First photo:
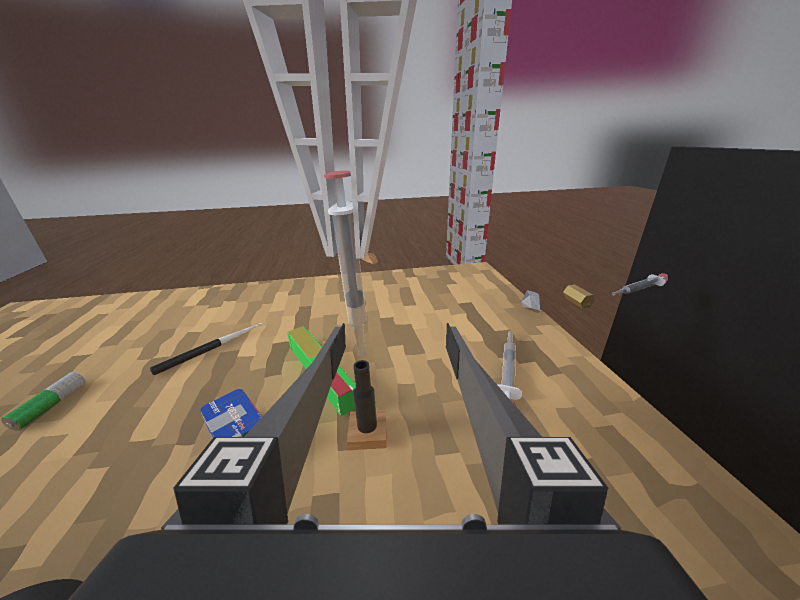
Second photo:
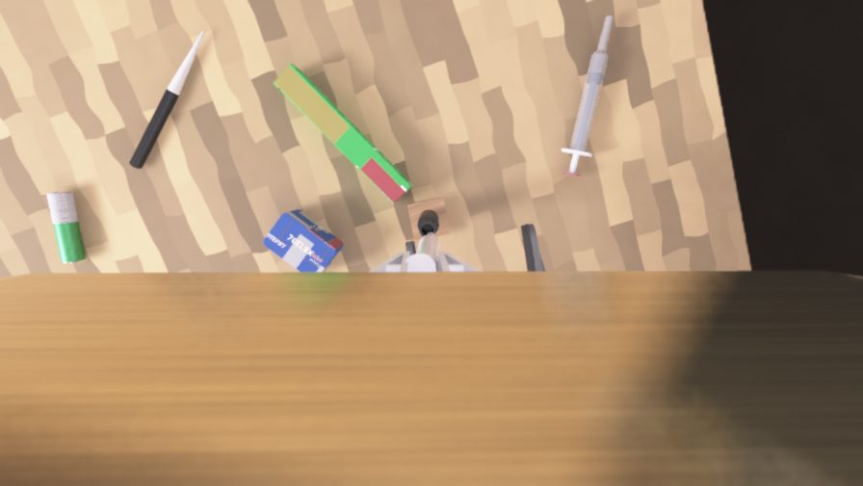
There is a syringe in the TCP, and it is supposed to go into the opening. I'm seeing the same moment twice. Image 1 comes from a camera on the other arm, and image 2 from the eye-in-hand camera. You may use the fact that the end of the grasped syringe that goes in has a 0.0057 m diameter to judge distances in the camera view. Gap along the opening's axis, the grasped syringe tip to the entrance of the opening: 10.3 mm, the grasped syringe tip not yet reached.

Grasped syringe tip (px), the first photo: [362, 354]
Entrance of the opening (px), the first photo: [361, 365]
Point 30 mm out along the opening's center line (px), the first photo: [357, 324]
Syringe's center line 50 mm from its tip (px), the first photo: [352, 280]
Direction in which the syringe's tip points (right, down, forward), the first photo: [0.05, 0.87, 0.48]
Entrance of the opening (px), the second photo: [427, 229]
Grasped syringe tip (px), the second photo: [430, 236]
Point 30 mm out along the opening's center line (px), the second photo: [426, 238]
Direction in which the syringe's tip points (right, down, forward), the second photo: [0.03, -0.22, 0.97]
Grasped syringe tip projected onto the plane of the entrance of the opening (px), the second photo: [431, 233]
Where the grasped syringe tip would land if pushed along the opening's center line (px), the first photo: [363, 367]
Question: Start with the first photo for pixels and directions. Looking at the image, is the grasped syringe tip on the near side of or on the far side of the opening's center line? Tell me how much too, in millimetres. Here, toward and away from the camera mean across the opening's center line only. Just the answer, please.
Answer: Near side, 2.5 mm
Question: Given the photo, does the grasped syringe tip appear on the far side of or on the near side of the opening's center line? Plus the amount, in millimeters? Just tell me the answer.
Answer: Near side, 2.5 mm
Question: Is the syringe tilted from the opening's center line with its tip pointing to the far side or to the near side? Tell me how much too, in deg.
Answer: Far side, 1.4°
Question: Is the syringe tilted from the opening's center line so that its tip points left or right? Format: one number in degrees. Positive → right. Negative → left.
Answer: +2.0
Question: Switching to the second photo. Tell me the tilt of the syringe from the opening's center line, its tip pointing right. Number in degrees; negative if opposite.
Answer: +1.5
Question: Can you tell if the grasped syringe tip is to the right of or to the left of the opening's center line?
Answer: Right
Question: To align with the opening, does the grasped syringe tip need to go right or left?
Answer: Left
